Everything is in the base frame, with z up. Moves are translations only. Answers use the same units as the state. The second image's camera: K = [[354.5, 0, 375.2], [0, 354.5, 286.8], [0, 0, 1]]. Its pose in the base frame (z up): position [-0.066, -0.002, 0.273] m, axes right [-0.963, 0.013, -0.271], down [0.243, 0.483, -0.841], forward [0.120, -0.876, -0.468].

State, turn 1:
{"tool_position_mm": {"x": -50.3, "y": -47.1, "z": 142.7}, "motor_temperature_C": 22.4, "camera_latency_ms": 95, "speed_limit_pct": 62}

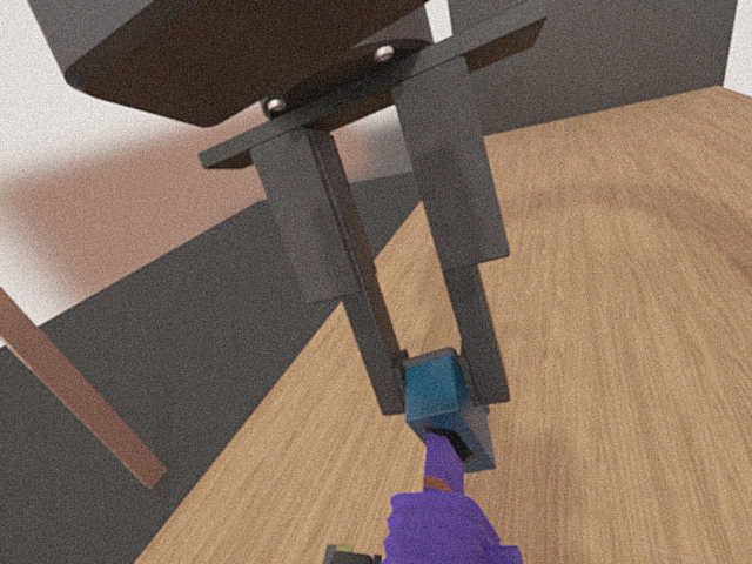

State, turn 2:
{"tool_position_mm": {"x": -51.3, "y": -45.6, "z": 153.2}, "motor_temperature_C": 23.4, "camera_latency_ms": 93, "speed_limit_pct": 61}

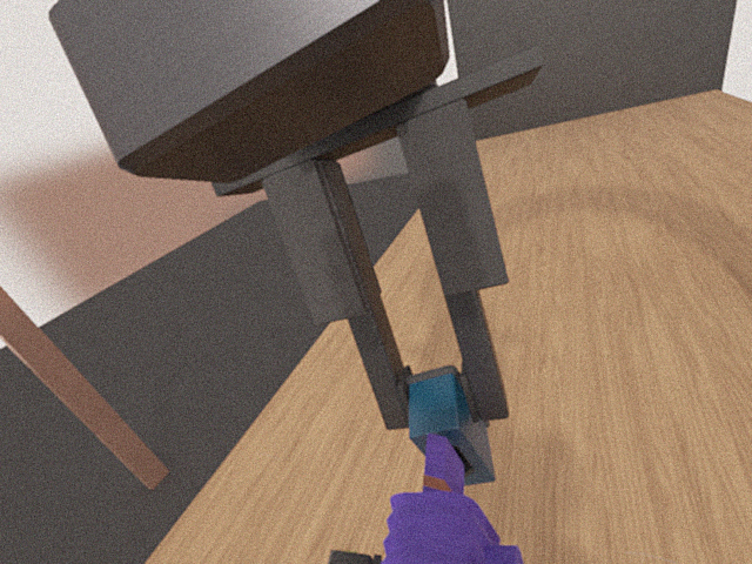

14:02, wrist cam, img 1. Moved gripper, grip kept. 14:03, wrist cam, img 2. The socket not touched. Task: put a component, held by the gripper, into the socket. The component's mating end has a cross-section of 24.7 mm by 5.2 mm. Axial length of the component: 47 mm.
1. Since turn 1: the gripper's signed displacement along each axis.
{"x": -1.0, "y": 1.5, "z": 10.5}

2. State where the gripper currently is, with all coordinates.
{"x": -51.3, "y": -45.6, "z": 153.2}
